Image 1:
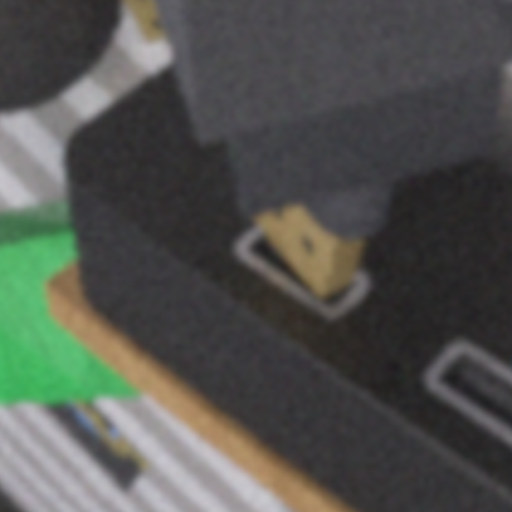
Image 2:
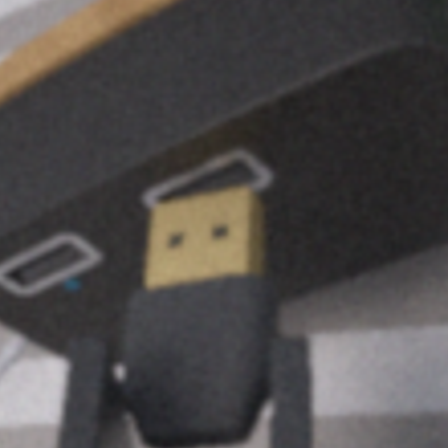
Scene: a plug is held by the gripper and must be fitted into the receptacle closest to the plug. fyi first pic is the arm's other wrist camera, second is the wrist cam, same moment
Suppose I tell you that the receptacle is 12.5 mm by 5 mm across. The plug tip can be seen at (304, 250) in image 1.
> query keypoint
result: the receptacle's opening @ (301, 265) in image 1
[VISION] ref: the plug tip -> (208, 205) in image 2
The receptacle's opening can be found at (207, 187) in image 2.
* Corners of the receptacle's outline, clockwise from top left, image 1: (243, 249), (273, 223), (361, 282), (332, 311)
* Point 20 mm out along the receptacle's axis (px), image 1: (311, 135)
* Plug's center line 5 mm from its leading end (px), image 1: (309, 222)
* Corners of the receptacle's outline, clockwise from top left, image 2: (151, 197), (240, 156), (264, 178), (177, 217)
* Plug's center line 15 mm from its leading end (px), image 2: (201, 319)
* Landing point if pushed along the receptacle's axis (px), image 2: (208, 188)
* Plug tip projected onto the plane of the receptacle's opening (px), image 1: (303, 265)

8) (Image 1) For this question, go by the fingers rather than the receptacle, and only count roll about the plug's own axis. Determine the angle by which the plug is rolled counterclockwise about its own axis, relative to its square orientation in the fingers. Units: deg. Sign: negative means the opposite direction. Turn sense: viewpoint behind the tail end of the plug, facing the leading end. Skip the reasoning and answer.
19

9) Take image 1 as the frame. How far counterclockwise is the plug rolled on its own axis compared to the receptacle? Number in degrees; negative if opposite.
-13

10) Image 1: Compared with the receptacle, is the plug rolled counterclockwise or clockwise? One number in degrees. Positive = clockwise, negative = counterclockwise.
13

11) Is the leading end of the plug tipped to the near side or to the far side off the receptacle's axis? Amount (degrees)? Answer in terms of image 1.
Far side, 3°

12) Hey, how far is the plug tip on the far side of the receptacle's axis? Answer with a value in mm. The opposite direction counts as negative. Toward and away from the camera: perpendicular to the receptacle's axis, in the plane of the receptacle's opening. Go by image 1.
0.1

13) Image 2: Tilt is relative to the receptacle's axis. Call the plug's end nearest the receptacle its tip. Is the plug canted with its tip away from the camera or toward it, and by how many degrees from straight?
Tip toward the camera, 3°

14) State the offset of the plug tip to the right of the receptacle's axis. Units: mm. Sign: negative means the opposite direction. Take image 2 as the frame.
0.1
